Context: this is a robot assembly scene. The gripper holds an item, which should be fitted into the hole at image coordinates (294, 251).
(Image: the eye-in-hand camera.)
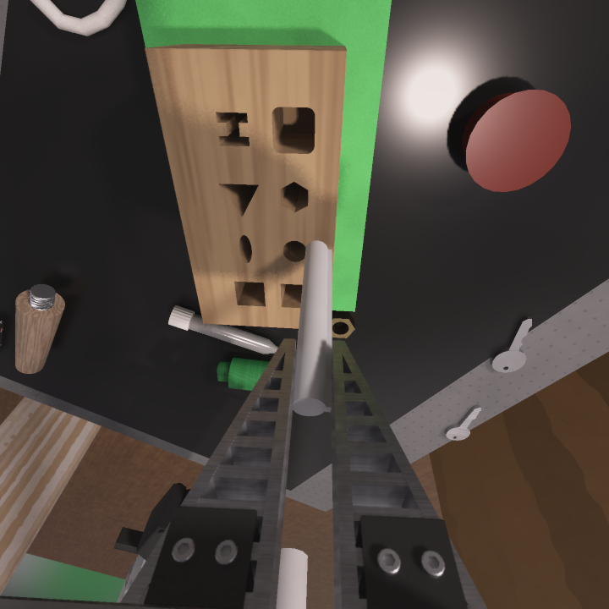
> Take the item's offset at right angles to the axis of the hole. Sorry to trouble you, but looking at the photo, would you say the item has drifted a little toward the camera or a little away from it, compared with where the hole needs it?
toward

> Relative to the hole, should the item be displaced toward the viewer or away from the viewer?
Away from the viewer

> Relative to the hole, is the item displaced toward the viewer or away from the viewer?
Toward the viewer

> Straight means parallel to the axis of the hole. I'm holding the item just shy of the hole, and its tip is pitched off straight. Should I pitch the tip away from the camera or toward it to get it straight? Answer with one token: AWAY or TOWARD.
AWAY

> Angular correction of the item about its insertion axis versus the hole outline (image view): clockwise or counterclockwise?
counterclockwise

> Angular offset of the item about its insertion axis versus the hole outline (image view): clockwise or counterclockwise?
clockwise

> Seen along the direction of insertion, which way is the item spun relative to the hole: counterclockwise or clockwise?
It's spun clockwise.

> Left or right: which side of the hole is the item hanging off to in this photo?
right

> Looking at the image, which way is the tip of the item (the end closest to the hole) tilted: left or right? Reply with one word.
left

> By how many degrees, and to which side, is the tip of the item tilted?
2° to the left

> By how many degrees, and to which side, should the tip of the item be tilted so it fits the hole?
2° to the right
